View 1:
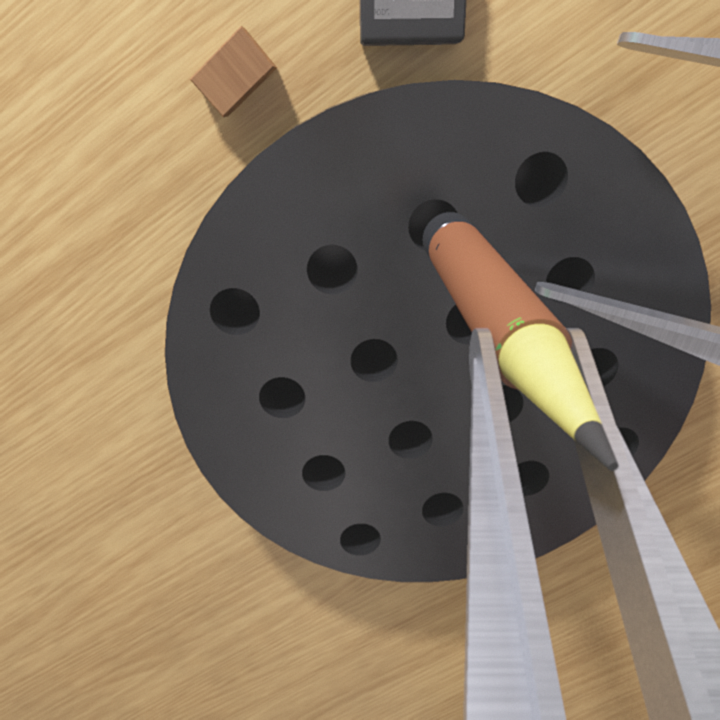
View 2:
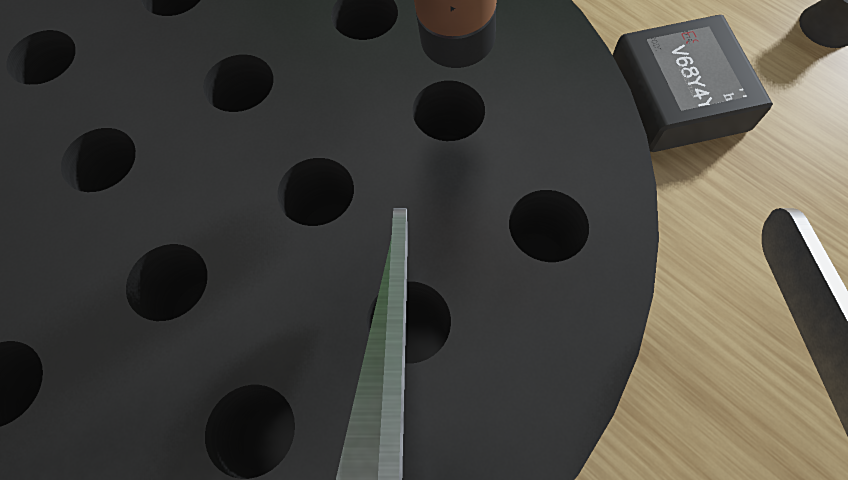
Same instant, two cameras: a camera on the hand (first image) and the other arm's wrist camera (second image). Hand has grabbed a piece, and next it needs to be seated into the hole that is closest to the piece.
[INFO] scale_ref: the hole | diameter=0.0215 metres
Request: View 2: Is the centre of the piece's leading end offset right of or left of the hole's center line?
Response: right
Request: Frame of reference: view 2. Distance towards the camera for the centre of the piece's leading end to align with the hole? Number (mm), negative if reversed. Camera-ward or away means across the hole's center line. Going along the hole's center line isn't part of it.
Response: 0
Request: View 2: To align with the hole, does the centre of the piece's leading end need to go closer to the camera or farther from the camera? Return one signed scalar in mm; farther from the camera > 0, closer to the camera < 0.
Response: 0
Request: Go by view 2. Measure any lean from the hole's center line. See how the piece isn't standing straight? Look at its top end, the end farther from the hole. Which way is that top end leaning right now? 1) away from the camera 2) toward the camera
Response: 2
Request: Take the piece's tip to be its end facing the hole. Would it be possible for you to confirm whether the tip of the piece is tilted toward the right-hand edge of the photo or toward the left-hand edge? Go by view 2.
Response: It is tilted toward the right-hand edge.
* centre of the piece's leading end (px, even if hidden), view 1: (447, 237)
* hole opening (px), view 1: (434, 226)
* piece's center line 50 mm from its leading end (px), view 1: (485, 289)
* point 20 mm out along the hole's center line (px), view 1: (442, 236)
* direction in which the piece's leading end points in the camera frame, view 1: [-0.09, -0.49, 0.87]
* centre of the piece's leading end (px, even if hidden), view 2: (458, 38)
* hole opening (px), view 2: (448, 110)
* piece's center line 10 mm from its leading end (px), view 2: (456, 11)
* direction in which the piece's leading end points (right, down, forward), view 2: [0.10, 0.33, 0.94]
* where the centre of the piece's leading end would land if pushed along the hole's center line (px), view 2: (455, 109)
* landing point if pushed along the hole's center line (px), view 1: (434, 221)
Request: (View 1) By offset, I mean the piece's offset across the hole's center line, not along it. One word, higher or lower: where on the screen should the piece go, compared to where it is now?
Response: lower
